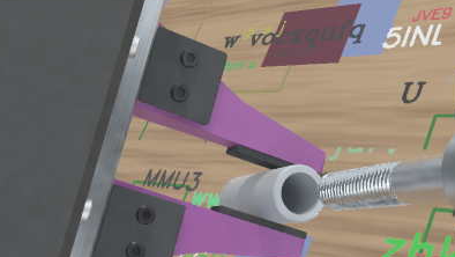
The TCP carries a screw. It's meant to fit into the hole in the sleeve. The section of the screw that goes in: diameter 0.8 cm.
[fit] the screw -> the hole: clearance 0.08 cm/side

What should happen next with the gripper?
Move the screw 2.5 mm closer to the camera. Then push it straight in.
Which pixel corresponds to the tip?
(333, 191)
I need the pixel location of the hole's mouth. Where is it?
(300, 193)
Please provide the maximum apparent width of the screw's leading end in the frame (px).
36
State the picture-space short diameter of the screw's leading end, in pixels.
32
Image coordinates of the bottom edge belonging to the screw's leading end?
(335, 209)
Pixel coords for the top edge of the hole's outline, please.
(297, 172)
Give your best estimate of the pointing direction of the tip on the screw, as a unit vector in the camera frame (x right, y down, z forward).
[-0.37, 0.02, 0.93]
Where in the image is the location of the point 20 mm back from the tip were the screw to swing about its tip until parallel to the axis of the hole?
(384, 185)
